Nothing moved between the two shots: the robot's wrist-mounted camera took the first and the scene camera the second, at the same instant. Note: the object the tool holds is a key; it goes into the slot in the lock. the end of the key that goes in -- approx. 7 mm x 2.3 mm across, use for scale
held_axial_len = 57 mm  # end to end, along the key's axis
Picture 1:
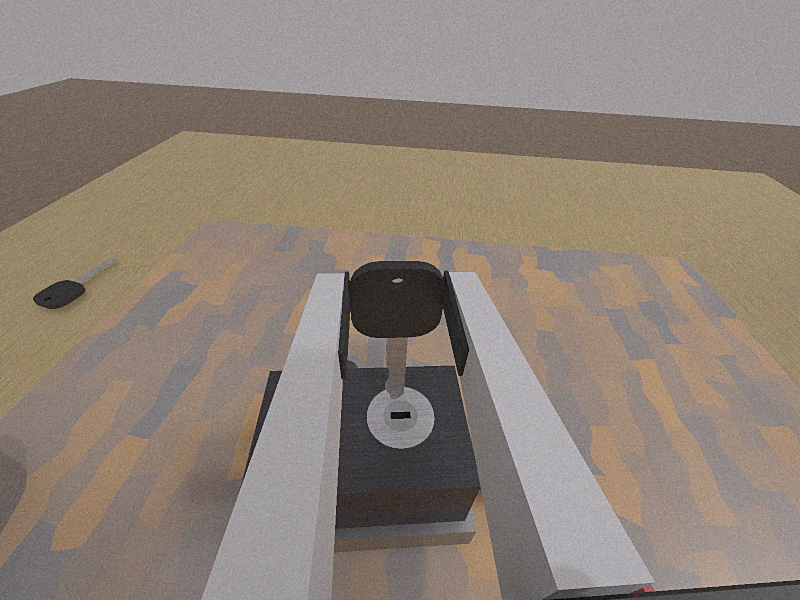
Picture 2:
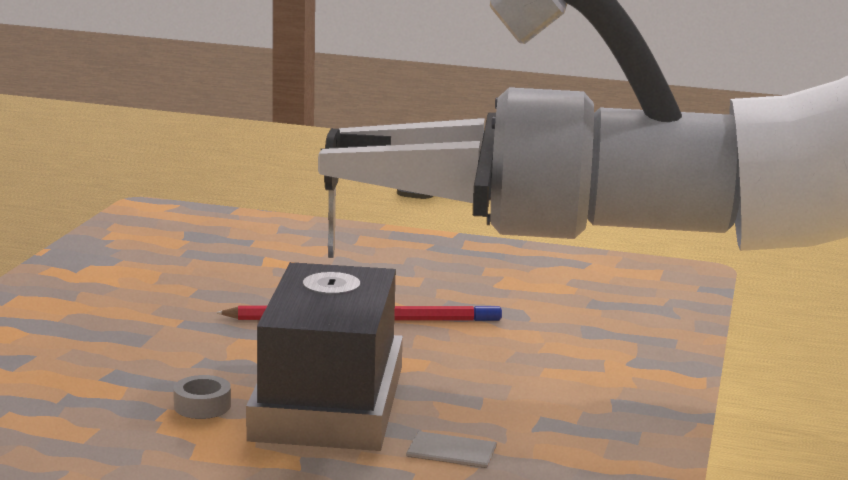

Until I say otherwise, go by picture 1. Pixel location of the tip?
x=393, y=396

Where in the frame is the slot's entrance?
x=400, y=415

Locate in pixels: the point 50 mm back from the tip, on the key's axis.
x=397, y=287

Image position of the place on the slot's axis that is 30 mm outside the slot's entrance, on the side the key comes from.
x=403, y=366

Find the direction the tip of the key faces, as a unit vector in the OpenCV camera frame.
[-0.03, 0.74, 0.67]

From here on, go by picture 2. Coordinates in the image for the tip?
x=331, y=257

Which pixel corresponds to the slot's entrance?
x=331, y=282

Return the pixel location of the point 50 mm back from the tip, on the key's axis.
x=332, y=148

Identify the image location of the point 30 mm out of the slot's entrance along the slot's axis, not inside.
x=332, y=218

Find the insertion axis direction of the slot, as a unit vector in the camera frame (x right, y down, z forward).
[-0.04, 0.94, 0.33]

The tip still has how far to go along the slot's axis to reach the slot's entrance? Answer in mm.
13.1 mm

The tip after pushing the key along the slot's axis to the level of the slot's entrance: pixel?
x=330, y=284

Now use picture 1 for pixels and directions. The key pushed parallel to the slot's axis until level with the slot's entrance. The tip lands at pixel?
x=392, y=415

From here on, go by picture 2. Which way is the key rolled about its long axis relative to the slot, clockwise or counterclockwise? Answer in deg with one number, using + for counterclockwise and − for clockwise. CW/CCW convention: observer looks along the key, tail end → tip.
0

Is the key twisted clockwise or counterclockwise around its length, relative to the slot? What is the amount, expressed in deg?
0 deg

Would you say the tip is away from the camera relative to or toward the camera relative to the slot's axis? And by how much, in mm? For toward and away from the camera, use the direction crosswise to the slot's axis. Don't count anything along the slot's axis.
Toward, 3.0 mm

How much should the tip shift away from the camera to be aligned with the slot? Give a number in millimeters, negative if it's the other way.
3.0

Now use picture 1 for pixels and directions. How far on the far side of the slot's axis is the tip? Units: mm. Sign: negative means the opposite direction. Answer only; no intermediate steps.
-0.3
